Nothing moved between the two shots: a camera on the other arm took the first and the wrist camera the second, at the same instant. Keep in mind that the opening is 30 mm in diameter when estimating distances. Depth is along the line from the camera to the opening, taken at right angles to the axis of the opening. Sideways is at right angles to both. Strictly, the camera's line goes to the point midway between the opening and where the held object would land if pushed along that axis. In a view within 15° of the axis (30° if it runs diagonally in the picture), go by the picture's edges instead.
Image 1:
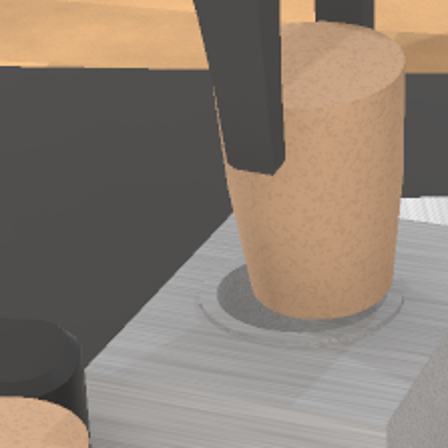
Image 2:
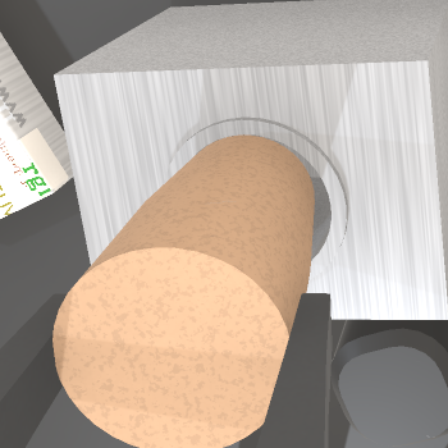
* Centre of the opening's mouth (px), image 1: [301, 291]
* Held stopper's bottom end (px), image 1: [322, 279]
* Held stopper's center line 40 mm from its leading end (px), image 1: [308, 73]
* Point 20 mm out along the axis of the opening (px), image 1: [299, 187]
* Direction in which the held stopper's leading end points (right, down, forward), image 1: [0.06, 0.83, 0.56]
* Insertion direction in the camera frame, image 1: [0.02, 0.88, 0.48]
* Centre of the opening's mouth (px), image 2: [253, 208]
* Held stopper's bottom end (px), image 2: [248, 196]
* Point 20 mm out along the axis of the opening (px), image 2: [213, 270]
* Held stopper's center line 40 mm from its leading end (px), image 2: [177, 345]
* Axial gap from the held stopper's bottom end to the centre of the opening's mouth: 3.2 mm
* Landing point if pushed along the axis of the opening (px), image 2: [253, 188]
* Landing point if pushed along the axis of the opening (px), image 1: [322, 296]
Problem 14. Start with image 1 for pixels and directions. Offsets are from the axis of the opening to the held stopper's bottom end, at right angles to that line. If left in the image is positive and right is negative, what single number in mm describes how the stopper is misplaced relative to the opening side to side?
-3.6 mm
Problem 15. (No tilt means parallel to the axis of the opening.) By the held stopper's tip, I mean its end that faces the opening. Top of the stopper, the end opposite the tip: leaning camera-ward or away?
Camera-ward
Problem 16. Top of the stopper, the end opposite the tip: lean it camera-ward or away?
Away
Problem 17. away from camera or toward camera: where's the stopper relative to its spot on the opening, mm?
toward camera, 2.0 mm
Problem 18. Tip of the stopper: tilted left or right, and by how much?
Right by 3°
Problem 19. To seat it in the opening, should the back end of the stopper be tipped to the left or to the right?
right
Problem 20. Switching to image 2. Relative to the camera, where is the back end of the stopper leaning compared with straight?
Toward the camera
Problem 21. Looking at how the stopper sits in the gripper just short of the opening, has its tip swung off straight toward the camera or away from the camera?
Its tip has swung 3° away from the camera.
